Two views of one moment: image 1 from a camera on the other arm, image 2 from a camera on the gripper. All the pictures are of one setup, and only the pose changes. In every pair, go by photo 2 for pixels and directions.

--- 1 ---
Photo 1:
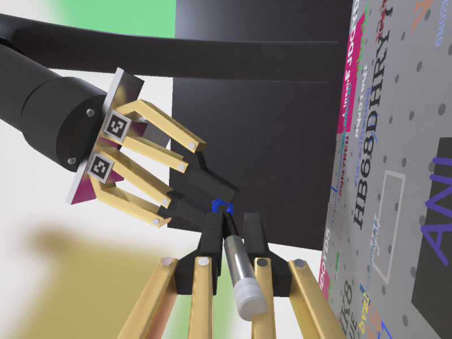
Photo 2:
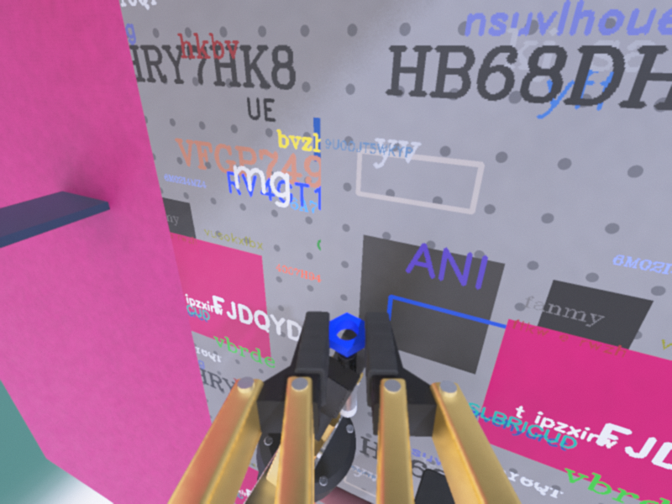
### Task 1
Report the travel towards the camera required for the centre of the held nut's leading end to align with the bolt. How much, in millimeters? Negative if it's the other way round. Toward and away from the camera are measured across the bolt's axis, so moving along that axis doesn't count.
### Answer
0.1
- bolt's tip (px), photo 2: (347, 350)
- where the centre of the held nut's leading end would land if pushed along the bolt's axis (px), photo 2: (347, 350)
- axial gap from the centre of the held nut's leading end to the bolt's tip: 9.9 mm

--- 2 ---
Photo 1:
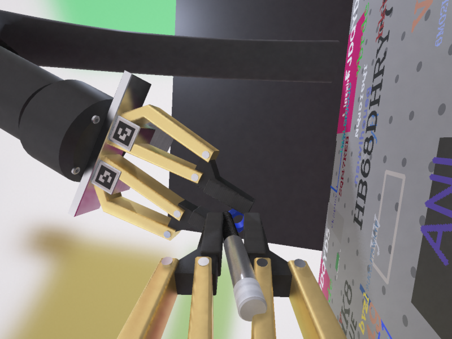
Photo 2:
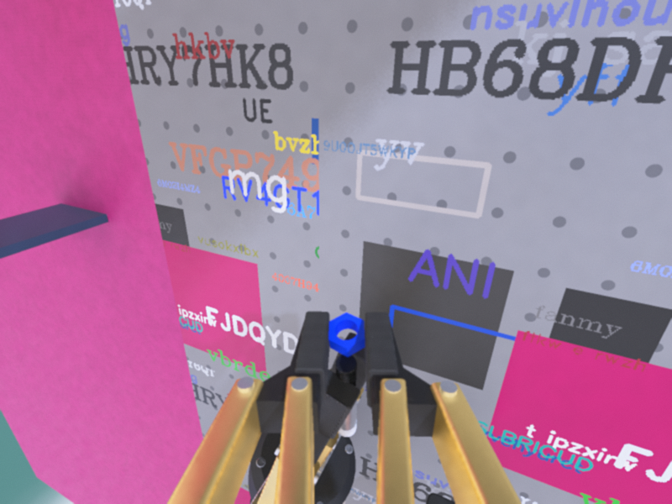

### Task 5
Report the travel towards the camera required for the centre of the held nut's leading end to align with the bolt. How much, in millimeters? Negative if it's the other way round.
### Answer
9.4
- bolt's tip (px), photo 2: (346, 363)
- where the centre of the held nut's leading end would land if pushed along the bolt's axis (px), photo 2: (347, 339)
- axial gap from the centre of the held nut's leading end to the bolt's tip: 0.6 mm

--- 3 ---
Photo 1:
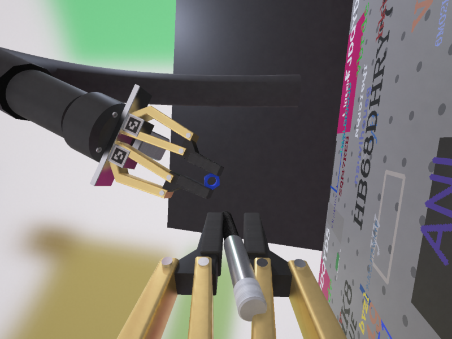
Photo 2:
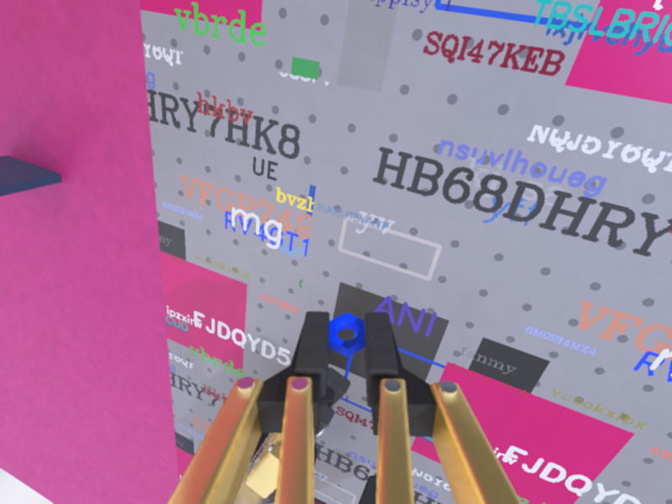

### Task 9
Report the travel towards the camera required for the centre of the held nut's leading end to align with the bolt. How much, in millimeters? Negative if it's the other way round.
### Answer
-2.4
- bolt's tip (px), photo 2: (327, 393)
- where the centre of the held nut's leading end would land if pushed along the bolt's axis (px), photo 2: (327, 398)
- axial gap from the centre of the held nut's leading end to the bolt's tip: 69.4 mm

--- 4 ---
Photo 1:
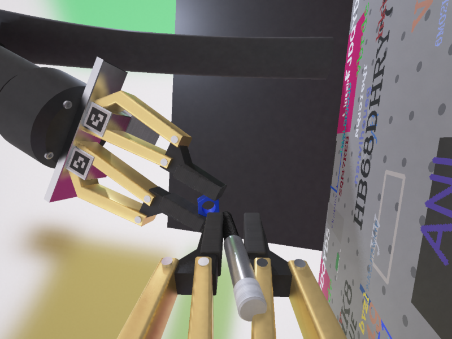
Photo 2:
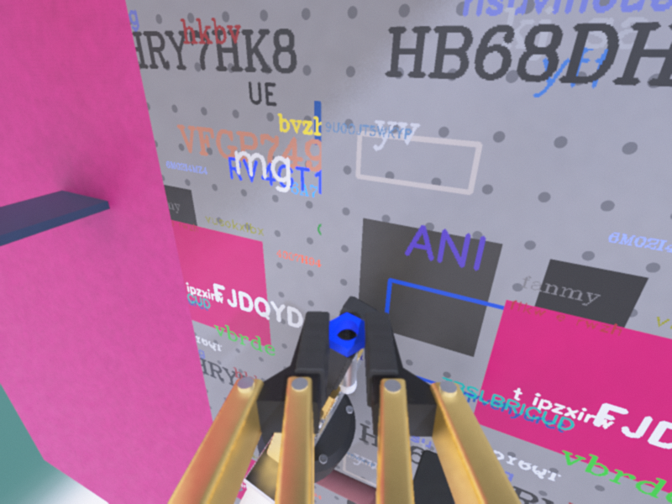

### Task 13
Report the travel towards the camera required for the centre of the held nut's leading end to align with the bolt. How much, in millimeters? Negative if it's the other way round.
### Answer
-10.6
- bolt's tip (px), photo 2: (347, 319)
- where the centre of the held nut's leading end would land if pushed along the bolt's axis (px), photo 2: (347, 344)
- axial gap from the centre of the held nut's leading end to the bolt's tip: 4.1 mm

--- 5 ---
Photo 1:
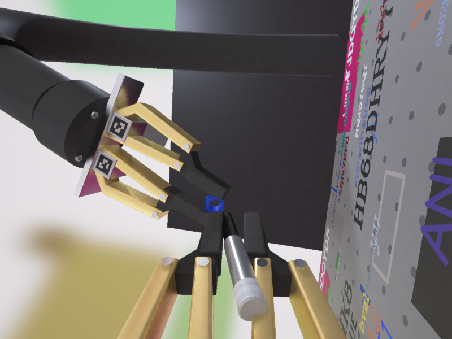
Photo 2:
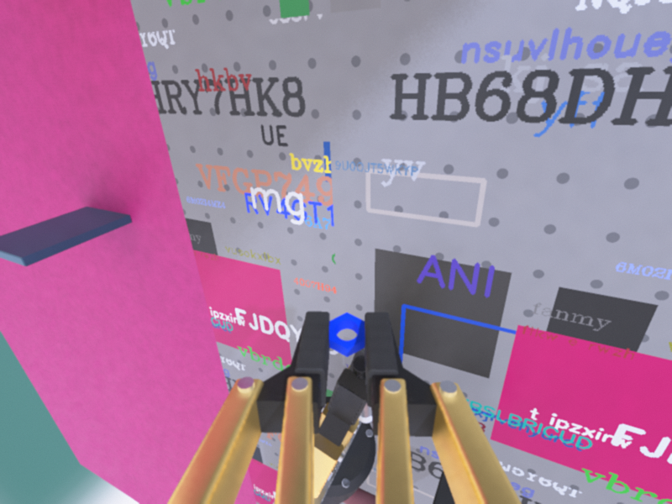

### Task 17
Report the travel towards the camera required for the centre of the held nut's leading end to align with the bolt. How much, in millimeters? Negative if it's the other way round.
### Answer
-1.3
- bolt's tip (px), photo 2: (361, 363)
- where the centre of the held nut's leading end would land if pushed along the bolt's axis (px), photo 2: (351, 367)
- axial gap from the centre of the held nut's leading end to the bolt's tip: 26.2 mm
